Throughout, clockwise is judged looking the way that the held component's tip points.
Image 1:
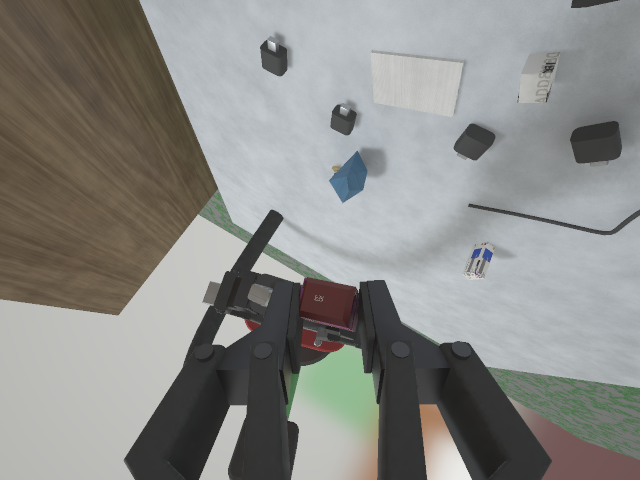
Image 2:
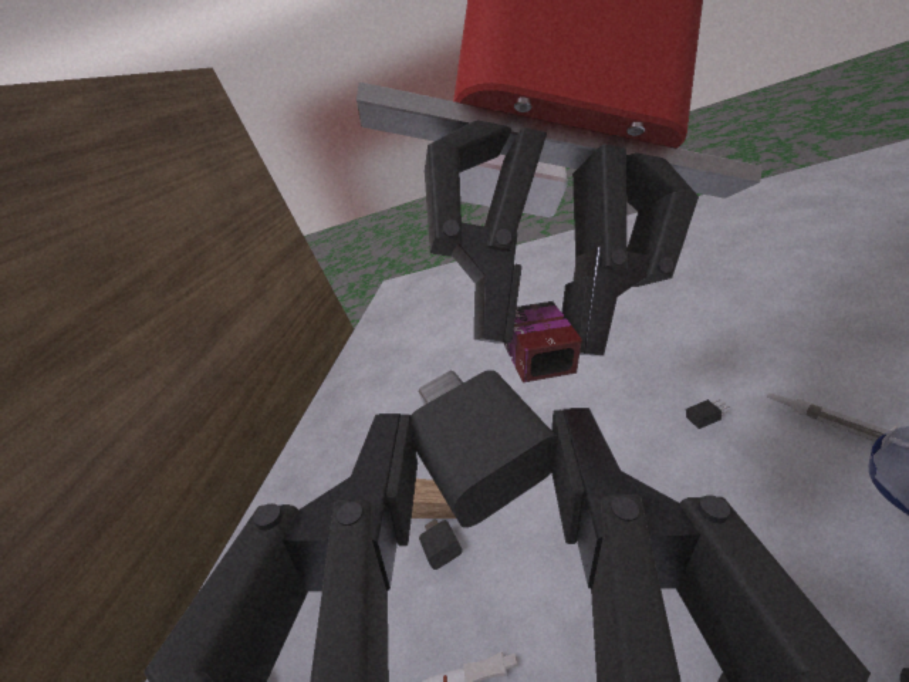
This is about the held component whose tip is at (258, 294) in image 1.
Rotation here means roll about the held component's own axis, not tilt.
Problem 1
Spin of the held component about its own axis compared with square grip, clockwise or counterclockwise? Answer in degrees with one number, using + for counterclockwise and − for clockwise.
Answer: 7
